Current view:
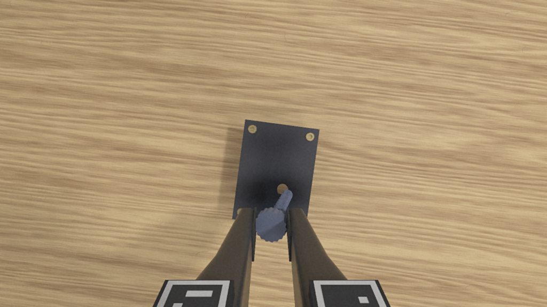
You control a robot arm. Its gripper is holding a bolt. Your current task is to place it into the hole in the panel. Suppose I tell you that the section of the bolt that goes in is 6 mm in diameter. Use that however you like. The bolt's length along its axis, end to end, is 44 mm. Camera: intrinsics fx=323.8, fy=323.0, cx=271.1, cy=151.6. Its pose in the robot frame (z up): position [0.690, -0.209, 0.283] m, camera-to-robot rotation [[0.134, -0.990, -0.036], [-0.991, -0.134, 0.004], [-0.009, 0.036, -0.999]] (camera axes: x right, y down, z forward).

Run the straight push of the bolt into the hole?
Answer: Not yet. Tilt the bolt's tail end 12° right and 9° up in the image, pivoting on its tip. Shift the bolt 2.1 mm left and 1.1 mm down in the image. Then slide it straight in.

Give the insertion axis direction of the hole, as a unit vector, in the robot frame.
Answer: [0.00, 0.00, -1.00]

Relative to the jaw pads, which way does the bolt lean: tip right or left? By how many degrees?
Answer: Right, 13°

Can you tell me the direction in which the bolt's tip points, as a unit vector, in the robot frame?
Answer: [0.19, -0.19, -0.96]

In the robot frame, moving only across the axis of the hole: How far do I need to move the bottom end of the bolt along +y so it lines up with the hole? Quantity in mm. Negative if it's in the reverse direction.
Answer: 1.9

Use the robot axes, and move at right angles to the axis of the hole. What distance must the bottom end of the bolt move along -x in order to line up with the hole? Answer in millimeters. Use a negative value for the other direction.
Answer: 1.4
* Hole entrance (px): (282, 189)
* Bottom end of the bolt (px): (287, 194)
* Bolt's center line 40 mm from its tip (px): (272, 223)
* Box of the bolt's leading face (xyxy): [282, 189, 292, 199]
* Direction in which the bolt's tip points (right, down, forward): [0.22, -0.20, 0.96]

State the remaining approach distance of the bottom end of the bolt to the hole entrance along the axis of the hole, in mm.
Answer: Hard to tell when looking along the axis: probably 7 to 29 mm. A side view would settle it.
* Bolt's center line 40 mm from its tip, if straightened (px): (291, 209)
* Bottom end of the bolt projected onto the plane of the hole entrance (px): (285, 187)
